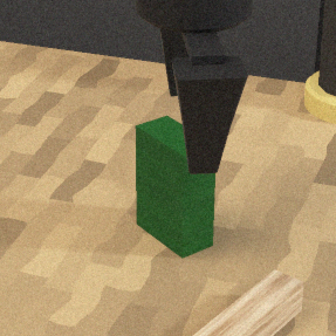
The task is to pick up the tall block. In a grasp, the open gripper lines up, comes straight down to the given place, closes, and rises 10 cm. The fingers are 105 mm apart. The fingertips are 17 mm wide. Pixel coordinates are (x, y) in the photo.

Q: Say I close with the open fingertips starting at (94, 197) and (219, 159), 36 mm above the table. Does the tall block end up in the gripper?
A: Yes
